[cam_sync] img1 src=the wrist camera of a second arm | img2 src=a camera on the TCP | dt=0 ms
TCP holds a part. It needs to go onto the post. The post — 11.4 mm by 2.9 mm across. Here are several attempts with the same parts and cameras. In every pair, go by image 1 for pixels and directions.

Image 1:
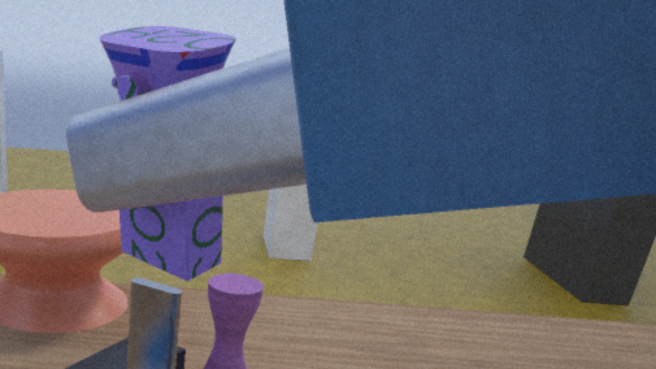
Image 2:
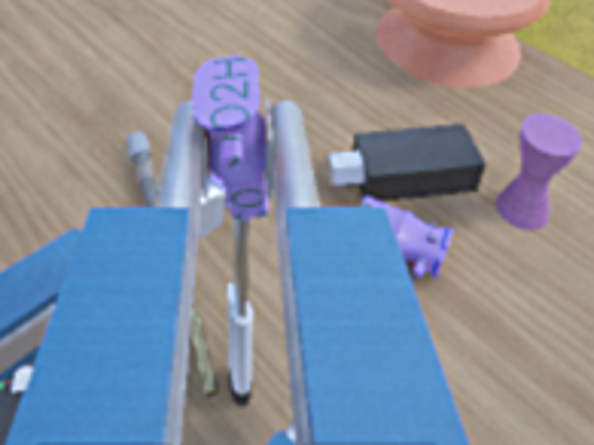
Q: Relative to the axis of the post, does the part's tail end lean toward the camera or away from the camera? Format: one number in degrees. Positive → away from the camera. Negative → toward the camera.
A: -8
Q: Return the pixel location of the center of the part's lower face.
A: (170, 257)
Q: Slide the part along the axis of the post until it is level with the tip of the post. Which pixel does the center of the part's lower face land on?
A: (168, 284)

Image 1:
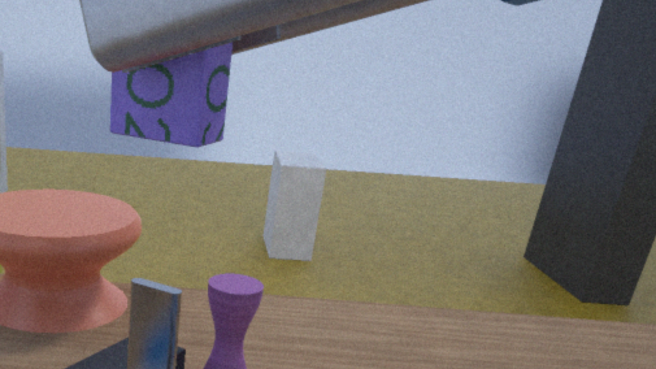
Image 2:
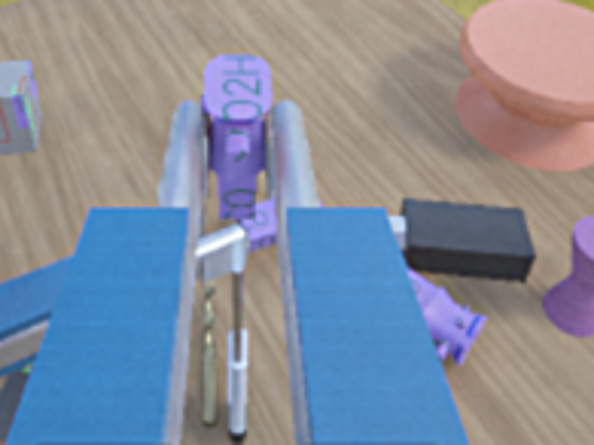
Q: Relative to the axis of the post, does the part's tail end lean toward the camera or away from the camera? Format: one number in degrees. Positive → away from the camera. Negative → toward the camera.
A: 0
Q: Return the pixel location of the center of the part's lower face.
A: (166, 136)
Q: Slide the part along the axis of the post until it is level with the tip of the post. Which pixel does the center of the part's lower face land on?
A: (156, 285)

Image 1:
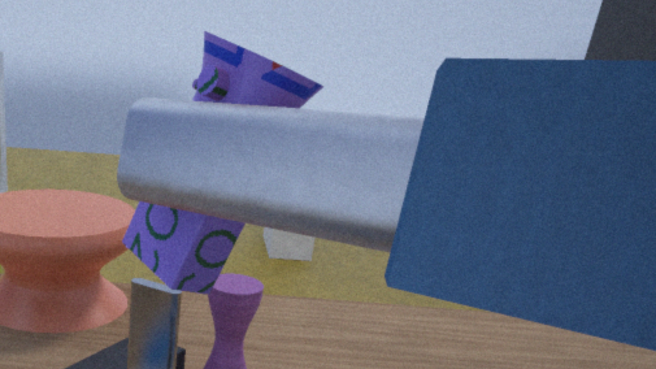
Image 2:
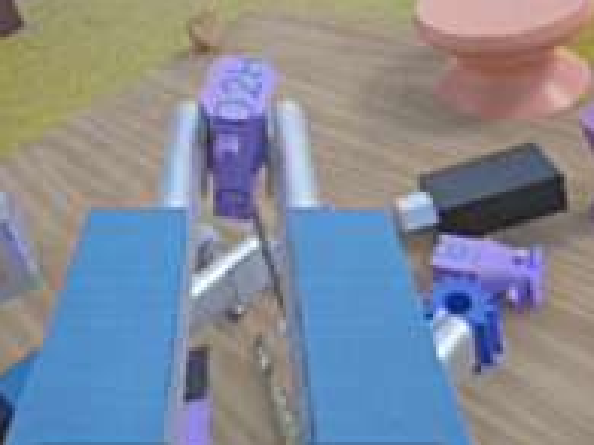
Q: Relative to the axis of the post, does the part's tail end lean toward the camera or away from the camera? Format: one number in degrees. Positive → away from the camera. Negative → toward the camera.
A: +2
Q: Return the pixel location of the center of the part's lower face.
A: (164, 268)
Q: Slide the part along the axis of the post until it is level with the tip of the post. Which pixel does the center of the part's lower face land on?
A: (162, 293)
